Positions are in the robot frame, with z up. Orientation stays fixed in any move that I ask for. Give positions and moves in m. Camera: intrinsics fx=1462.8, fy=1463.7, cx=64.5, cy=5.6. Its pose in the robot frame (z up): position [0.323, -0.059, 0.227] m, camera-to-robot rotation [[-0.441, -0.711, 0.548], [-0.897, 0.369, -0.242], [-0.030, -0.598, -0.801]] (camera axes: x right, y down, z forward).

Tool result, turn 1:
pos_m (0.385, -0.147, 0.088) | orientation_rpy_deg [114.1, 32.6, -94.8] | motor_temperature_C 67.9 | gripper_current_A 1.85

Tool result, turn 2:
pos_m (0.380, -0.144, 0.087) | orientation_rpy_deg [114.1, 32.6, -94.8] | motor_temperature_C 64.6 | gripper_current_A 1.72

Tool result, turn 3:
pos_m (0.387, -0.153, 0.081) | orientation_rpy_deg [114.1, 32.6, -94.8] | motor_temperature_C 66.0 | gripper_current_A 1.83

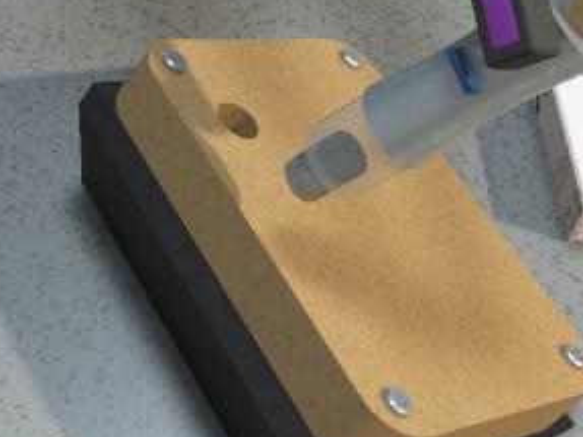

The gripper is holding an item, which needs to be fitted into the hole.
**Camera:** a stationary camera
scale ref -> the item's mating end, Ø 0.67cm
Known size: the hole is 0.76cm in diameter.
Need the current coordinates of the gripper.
(0.387, -0.153, 0.081)
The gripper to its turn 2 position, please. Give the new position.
(0.380, -0.144, 0.087)
